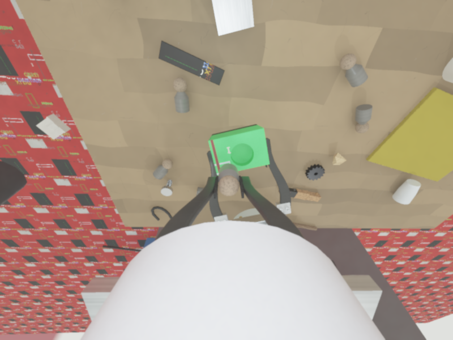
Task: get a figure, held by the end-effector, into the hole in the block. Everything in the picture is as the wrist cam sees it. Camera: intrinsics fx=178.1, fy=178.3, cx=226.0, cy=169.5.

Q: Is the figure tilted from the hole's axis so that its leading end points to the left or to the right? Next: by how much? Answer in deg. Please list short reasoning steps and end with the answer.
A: Leading end at x=228, y=172
30 mm back along its center line: x=228, y=184
If it were straight, that would be at x=228, y=184
The difference has a component of 0.0 px to the right
At about 1.25 px/mm, that's 0.0 / 1.25 = 0.0 mm
Its back end leans asin(0.0 / 30) = 0° that way
So: 0°
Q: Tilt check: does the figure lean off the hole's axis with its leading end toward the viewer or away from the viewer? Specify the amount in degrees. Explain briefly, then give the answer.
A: If it were straight, the figure would be seen about 19° from end-on
It's seen about 19° from end-on
Its back end leans 19 - 19 = 0°
So: 0°
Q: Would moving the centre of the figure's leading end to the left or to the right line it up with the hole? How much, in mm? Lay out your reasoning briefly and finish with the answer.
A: Leading end at x=228, y=172, hole at x=242, y=154
Gap along the axis ≈ 11.6 mm
Pushed straight in, it lands at x=228, y=168
Its miss has a component of 15.5 px to the left
Scale that way ≈ 0.99 px/mm
Offset = 15.5 / 0.99 = 15.7 mm
So: Right, 15.7 mm
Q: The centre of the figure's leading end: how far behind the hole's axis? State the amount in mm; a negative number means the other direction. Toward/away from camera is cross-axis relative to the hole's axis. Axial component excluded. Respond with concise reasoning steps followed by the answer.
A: Leading end at x=228, y=172, hole at x=242, y=154
Gap along the axis ≈ 11.6 mm
Pushed straight in, it lands at x=228, y=168
Its miss has a component of 11.5 px away from the viewer
Scale that way ≈ 0.95 px/mm
Offset = 11.5 / 0.95 = 12.1 mm
So: 12.1
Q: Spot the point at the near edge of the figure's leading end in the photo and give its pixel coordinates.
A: x=227, y=163
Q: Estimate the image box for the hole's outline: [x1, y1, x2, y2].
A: [230, 143, 253, 165]
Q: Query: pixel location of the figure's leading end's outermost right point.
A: x=237, y=171
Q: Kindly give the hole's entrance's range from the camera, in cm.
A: 17.8 cm
